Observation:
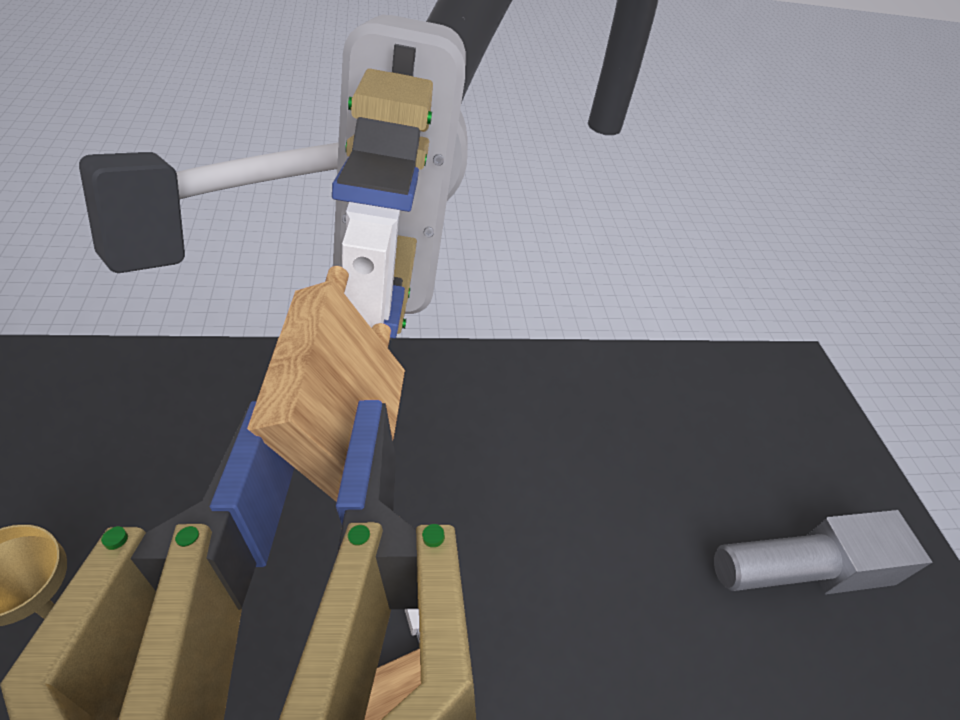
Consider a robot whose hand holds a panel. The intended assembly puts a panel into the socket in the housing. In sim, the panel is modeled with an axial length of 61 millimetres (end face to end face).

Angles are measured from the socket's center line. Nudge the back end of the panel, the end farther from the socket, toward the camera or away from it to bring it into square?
Toward the camera
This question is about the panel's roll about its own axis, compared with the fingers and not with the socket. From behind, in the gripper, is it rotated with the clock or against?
against
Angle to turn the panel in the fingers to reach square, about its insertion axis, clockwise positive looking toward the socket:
+21.0°
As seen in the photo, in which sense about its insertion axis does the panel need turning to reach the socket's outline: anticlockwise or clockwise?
clockwise
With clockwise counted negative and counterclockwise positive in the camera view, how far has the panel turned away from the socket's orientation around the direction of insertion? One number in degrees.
+32.2°
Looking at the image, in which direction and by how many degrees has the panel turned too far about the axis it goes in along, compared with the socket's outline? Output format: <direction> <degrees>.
counterclockwise 32.2
